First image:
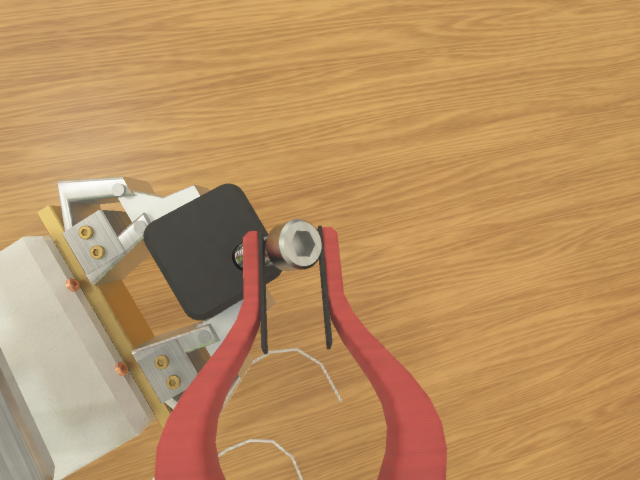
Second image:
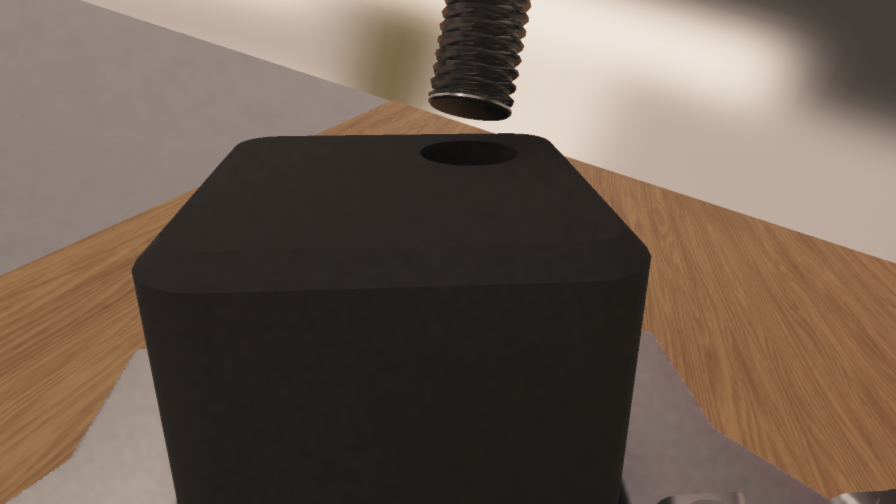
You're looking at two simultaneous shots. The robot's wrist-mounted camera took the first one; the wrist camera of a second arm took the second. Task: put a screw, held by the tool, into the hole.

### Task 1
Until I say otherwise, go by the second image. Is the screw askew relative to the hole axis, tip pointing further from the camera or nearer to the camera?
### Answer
nearer
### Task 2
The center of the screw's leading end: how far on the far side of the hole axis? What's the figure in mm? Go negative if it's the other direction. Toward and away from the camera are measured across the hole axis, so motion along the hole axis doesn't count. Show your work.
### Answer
Tip at (469, 110), hole at (468, 152)
Gap along the axis ≈ 3.9 mm
Pushed straight in, it lands at (468, 152)
Its miss has a component of 0.5 px nearer to the camera
Scale that way ≈ 2.74 px/mm
Offset = 0.5 / 2.74 = 0.2 mm
=> -0.2
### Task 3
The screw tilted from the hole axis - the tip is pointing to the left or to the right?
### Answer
left
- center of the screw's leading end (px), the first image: (246, 255)
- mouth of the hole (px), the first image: (247, 256)
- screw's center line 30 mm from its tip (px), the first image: (299, 244)
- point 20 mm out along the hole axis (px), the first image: (246, 251)
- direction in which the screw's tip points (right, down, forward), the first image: [-0.57, 0.12, 0.81]
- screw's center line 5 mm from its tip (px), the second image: (478, 56)
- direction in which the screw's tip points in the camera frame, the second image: [-0.17, 0.99, -0.02]
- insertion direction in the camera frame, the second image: [0.00, 0.92, 0.39]
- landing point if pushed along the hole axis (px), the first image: (246, 256)
